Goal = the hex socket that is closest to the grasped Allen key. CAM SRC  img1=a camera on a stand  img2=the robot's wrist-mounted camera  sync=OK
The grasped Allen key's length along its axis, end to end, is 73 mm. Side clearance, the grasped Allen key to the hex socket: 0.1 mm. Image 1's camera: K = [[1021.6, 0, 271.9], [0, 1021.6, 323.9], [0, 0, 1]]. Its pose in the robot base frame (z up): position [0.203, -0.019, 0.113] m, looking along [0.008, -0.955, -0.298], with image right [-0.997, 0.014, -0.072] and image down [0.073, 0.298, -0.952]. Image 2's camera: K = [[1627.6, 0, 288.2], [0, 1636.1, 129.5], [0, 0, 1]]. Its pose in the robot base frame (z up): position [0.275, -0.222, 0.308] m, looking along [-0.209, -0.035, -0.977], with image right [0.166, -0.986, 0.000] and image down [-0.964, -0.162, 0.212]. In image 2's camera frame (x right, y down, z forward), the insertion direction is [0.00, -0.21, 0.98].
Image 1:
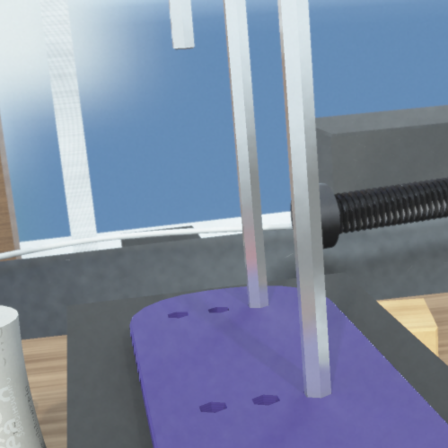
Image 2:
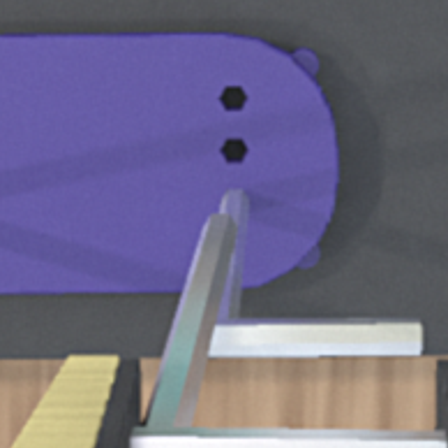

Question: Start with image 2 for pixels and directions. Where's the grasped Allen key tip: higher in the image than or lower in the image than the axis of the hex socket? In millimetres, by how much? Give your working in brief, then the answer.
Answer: Tip at [221, 227], hex socket at [234, 150]
Gap along the axis ≈ 52.9 mm
Pushed straight in, it lands at [234, 138]
Its miss has a component of 12.6 px toward the top of the picture
Scale that way ≈ 6.11 px/mm
Offset = 12.6 / 6.11 = 2.1 mm
Answer: 2.1 mm higher
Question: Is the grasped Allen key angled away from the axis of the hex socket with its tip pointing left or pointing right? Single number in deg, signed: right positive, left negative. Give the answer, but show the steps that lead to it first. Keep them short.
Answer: Tip at [221, 227]
50 mm back along its center line: [182, 367]
If it were straight, that would be at [200, 365]
The difference has a component of 18.2 px left
At about 10.14 px/mm, that's 18.2 / 10.14 = 1.8 mm
Its tail end leans asin(1.8 / 50) = 2° that way, so its tip points right
Answer: 2
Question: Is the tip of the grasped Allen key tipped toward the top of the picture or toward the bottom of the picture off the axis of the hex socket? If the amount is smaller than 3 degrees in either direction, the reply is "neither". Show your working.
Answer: Tip at [221, 227]
50 mm back along its center line: [182, 367]
If it were straight, that would be at [200, 365]
The difference has a component of 2.6 px toward the bottom of the picture
At about 9.65 px/mm, that's 2.6 / 9.65 = 0.3 mm
Its tail end leans asin(0.3 / 50) = 0° that way
Answer: neither
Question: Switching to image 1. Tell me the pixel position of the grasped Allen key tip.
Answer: [183, 48]
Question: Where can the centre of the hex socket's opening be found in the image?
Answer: [218, 309]
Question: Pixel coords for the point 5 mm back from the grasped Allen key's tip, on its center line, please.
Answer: [181, 21]
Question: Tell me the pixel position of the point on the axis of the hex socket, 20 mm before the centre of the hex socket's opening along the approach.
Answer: [209, 215]
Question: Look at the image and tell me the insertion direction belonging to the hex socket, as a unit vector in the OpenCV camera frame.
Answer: [0.07, 0.95, 0.30]
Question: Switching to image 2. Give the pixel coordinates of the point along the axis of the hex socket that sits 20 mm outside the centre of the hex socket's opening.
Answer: [230, 181]
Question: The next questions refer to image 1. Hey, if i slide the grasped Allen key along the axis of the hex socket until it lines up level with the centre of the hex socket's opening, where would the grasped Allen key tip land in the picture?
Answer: [208, 311]
